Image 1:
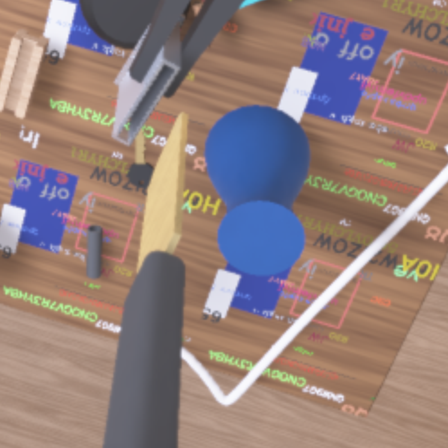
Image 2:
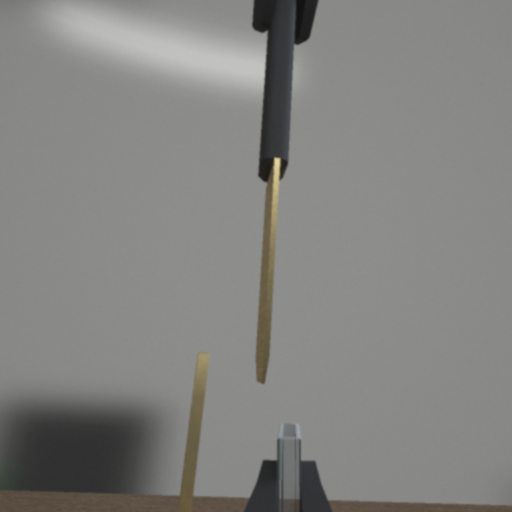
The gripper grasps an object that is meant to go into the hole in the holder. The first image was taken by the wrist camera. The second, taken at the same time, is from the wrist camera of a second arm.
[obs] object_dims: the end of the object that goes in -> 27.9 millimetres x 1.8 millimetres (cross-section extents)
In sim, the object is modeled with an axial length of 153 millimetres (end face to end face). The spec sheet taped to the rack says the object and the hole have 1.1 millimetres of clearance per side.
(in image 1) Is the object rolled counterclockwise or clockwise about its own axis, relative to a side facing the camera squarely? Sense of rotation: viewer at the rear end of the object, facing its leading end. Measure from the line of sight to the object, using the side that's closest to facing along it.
Clockwise
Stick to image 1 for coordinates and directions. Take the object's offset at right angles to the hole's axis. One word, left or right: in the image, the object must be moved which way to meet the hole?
left
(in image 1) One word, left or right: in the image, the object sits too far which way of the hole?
right
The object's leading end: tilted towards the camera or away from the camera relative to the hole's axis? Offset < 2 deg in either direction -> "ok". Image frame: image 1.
ok
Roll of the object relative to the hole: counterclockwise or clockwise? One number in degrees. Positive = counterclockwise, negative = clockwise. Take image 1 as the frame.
9
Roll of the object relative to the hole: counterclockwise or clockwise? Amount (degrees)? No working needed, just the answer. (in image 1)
Counterclockwise, 9 deg
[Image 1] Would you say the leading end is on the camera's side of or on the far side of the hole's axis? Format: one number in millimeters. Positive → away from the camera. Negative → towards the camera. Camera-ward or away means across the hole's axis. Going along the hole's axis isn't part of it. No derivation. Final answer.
6
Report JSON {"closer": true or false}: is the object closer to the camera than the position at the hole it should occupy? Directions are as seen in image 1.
{"closer": false}
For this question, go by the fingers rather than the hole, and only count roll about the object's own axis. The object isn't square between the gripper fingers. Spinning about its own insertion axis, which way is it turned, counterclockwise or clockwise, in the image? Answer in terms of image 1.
clockwise
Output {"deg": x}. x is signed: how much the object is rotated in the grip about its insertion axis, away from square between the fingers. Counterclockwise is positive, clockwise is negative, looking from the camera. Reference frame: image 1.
{"deg": -21}
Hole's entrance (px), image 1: [145, 104]
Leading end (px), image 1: [168, 140]
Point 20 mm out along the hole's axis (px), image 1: [143, 132]
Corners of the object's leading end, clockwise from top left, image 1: [178, 115], [181, 116], [159, 165], [156, 164]
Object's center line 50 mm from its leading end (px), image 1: [160, 228]
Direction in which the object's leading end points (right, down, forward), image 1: [0.14, -0.37, 0.92]
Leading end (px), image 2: [260, 382]
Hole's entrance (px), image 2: [289, 429]
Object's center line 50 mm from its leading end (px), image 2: [268, 234]
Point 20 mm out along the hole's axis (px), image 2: [289, 363]
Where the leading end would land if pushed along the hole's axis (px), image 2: [259, 428]
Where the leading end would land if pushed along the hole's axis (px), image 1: [168, 120]
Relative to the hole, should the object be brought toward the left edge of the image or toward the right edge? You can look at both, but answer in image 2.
It should be brought toward the right edge.
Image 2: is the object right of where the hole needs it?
no
